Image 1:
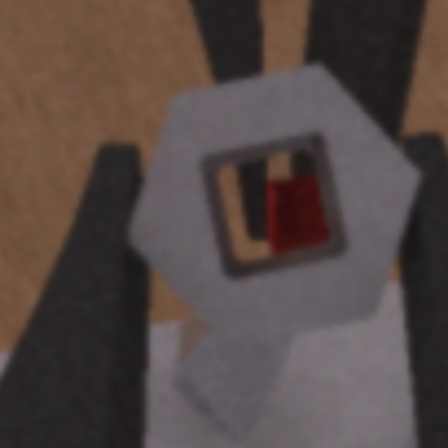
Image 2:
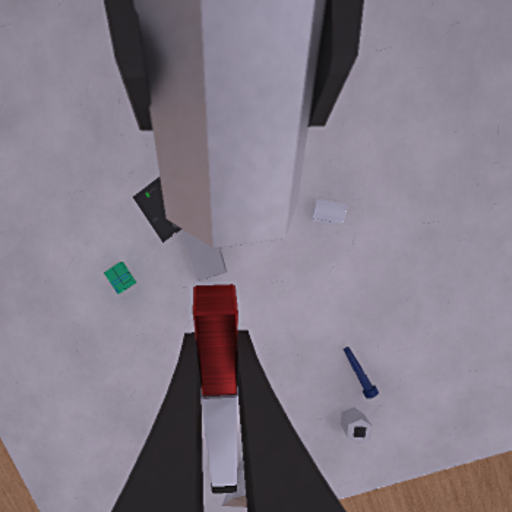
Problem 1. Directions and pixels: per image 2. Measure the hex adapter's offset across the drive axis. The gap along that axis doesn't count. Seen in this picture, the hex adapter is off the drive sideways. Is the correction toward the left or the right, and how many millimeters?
Toward the left, 5.4 mm

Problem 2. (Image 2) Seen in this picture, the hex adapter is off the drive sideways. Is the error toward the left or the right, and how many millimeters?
Toward the right, 5.4 mm

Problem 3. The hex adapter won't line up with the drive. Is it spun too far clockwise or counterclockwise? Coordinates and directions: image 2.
It's spun 10° too far counterclockwise.

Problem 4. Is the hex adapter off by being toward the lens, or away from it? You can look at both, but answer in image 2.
Toward the lens, 1.7 mm.

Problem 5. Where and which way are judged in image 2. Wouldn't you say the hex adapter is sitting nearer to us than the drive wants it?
Yes

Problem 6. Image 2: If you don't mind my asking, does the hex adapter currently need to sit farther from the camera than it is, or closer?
farther
